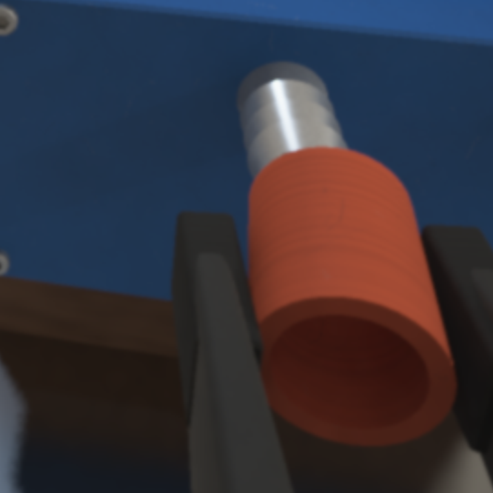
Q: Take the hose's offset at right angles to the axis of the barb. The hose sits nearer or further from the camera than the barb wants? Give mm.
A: Nearer, 5.4 mm.
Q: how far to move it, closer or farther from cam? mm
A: farther, 5.4 mm
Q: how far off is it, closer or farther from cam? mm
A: closer, 5.4 mm
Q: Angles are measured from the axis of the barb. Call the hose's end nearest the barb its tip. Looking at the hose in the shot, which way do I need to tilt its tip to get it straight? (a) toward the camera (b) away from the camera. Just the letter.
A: a
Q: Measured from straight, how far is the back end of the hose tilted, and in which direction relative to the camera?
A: 3°, toward the camera
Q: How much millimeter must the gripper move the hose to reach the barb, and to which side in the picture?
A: 2.4 mm to the left
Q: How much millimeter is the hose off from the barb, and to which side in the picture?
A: 2.4 mm to the right
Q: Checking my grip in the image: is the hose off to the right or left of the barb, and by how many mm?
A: Right, 2.4 mm
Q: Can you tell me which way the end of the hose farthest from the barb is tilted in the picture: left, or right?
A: Left
